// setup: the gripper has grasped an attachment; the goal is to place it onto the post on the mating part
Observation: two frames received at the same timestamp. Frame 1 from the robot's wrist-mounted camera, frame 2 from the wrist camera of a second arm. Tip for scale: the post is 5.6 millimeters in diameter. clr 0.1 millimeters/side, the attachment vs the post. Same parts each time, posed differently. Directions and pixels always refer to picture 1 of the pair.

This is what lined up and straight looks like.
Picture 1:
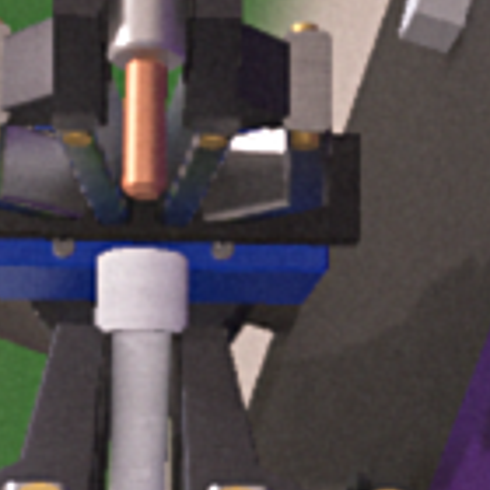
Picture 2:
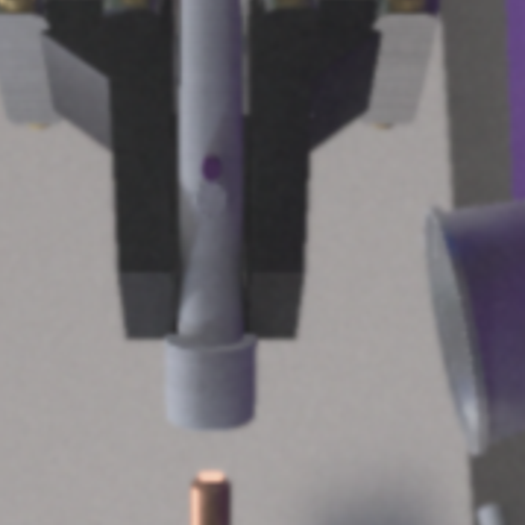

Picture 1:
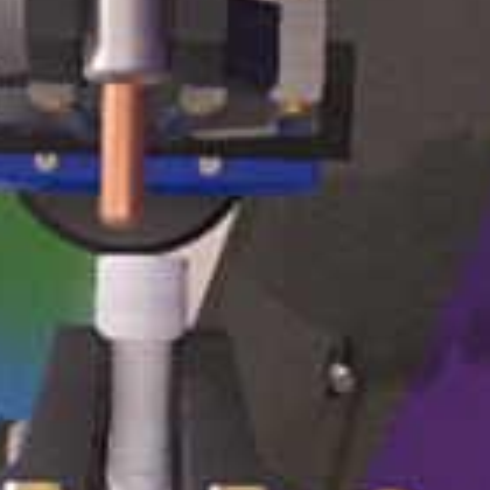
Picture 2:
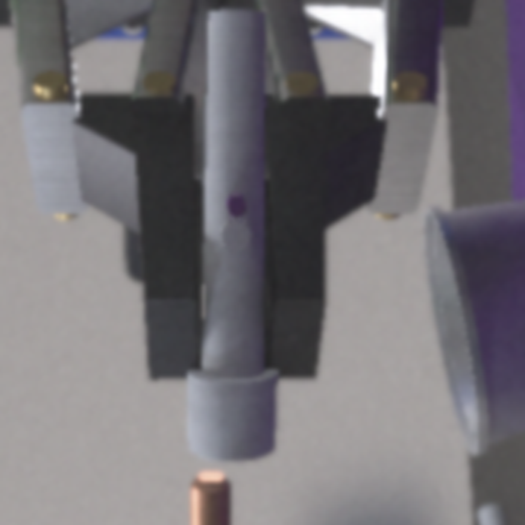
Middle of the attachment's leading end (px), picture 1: (143, 258)
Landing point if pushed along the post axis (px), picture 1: (143, 226)

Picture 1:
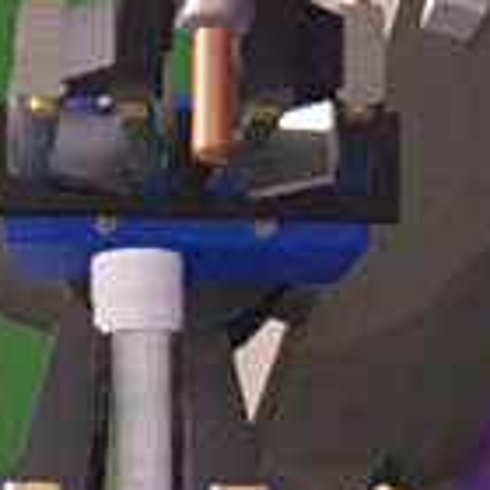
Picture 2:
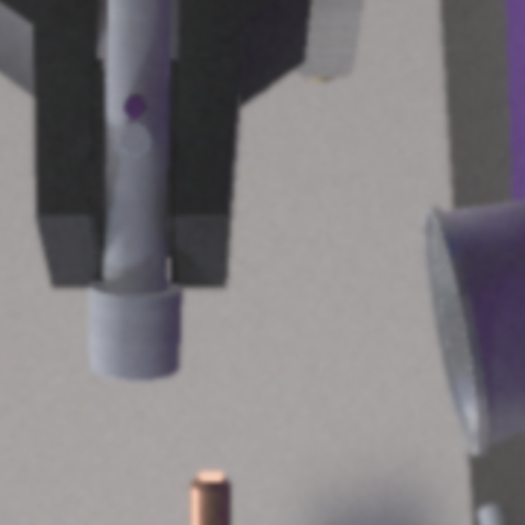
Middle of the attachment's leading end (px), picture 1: (137, 258)
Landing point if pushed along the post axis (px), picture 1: (139, 153)

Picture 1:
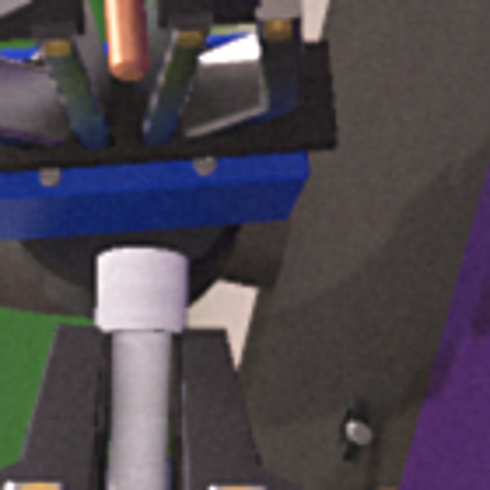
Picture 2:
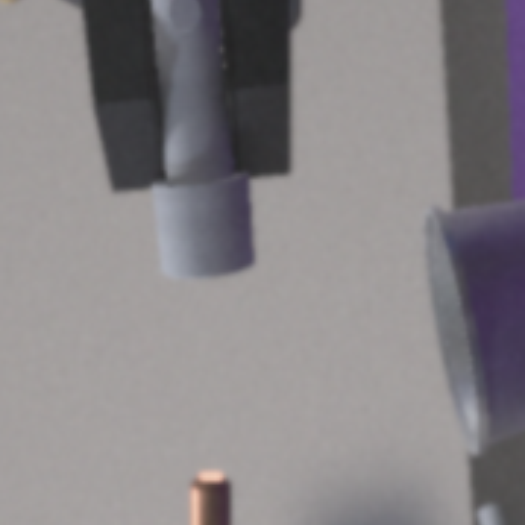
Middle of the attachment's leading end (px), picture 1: (142, 258)
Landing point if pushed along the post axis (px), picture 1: (128, 65)

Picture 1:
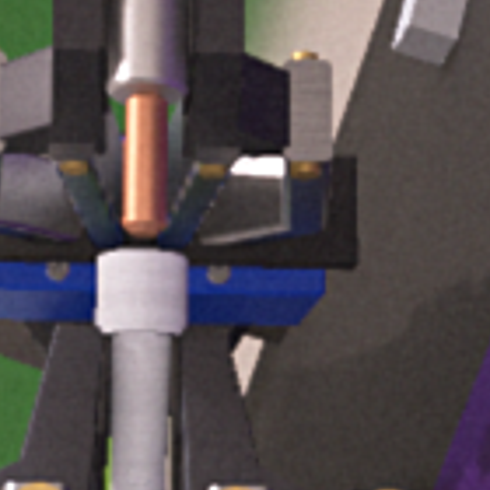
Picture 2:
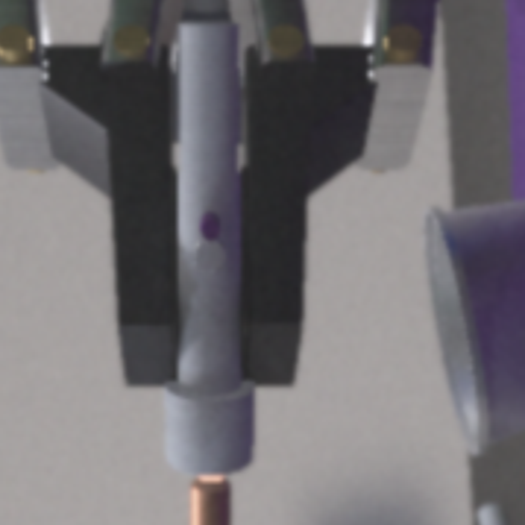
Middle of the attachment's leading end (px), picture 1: (143, 258)
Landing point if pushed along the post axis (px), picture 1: (143, 235)
